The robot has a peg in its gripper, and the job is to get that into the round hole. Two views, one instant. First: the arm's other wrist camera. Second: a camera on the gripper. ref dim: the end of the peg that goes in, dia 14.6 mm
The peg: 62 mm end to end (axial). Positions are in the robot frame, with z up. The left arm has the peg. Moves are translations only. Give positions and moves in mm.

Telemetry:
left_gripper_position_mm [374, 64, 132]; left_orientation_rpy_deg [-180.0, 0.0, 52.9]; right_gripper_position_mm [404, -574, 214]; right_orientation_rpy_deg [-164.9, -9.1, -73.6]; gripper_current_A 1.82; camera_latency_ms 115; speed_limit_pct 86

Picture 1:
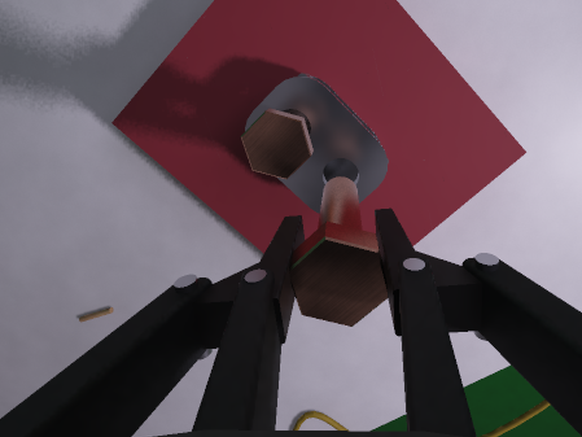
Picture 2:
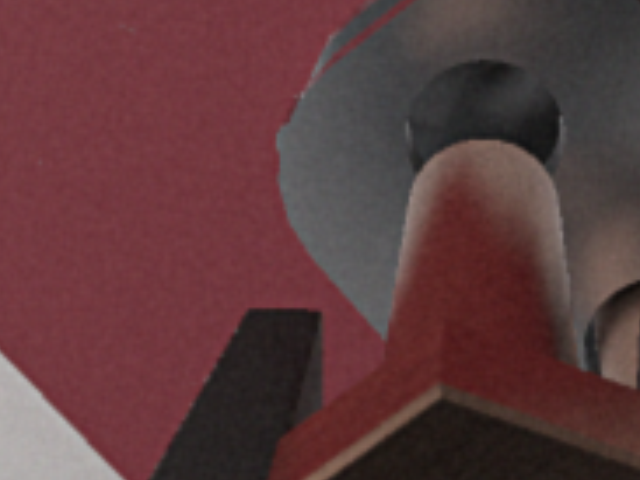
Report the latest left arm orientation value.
[-180.0, 0.0, 52.9]

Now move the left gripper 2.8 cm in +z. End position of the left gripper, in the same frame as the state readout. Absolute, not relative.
[374, 64, 160]
